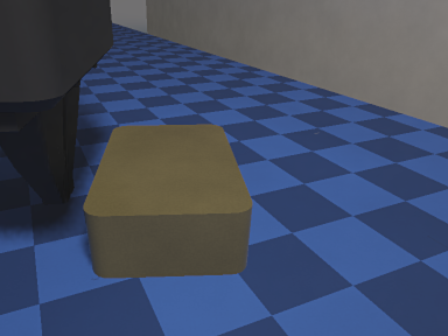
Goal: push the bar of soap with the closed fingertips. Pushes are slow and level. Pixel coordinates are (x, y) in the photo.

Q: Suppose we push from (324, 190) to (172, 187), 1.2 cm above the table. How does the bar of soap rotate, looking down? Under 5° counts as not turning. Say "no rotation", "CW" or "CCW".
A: no rotation
